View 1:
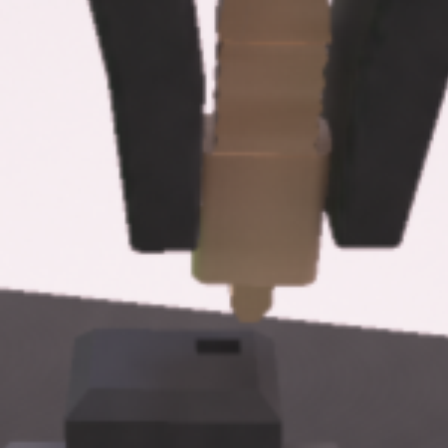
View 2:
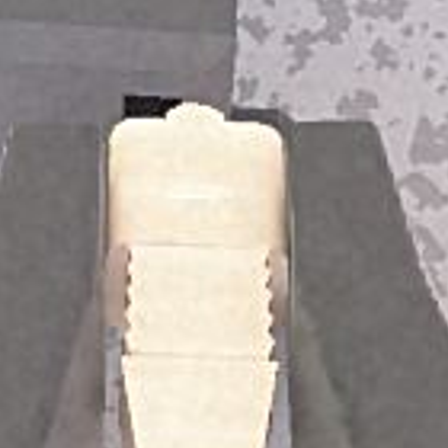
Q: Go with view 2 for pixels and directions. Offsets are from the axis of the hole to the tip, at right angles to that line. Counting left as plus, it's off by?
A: -3 mm
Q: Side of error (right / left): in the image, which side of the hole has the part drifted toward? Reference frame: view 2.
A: Right
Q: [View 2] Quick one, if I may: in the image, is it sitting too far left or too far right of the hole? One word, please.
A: right
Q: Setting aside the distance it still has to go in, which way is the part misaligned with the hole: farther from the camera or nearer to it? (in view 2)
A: Nearer
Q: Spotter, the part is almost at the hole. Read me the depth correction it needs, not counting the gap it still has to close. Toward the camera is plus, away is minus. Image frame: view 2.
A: -2 mm
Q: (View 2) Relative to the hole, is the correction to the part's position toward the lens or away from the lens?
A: Away from the lens
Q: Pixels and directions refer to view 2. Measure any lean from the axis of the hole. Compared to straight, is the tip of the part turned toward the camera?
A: Yes
